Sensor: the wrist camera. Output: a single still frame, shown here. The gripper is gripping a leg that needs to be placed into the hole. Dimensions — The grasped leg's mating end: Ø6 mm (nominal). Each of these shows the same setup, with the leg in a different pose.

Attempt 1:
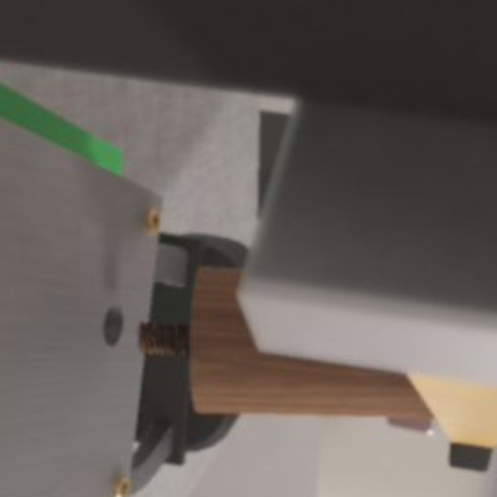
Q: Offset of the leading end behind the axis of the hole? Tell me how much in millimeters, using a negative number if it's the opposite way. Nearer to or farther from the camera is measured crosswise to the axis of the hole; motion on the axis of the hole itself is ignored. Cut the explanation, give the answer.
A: -1
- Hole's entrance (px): x=113, y=325

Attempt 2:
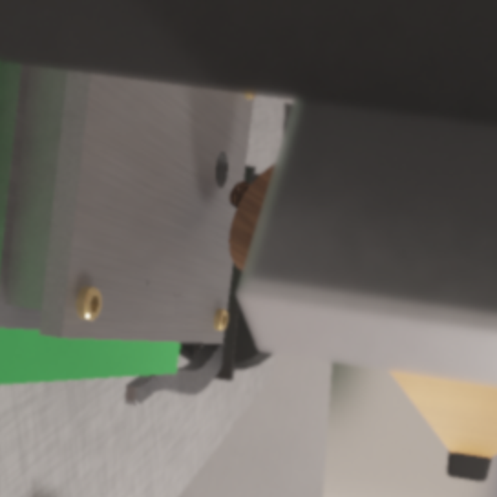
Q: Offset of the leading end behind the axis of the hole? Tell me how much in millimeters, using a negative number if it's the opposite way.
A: 0
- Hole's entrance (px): x=221, y=169

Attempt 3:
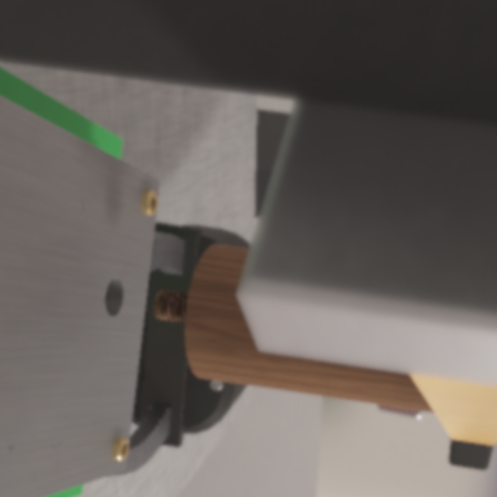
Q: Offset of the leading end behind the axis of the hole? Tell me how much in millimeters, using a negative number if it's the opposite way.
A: 0
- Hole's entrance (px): x=114, y=297

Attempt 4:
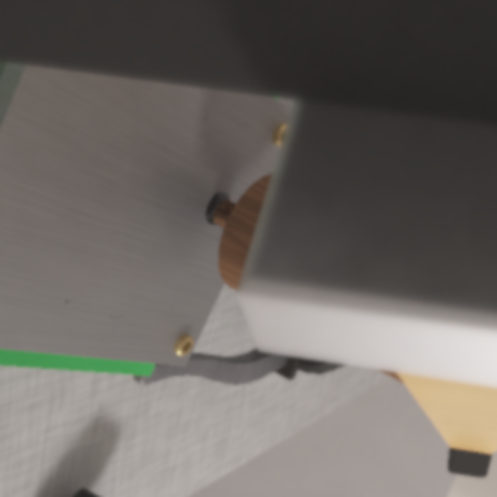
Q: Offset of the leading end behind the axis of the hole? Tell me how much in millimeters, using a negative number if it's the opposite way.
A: 0
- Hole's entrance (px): x=217, y=208

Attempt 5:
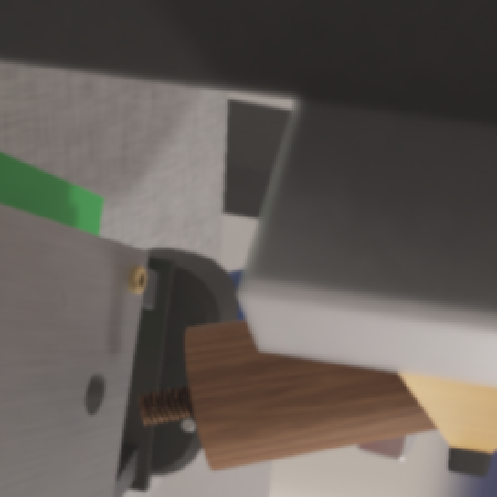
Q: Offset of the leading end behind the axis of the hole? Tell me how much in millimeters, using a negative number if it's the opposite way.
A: 8
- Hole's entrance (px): x=95, y=393
